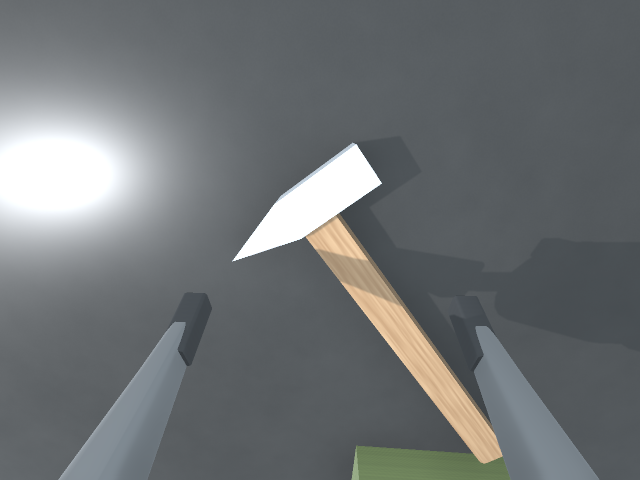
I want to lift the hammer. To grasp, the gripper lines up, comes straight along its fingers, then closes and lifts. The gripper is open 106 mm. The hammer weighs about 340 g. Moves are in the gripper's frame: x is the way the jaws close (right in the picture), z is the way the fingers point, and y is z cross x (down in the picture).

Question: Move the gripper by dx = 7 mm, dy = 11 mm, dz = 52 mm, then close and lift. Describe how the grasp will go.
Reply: A finger hits the hammer on the way in.
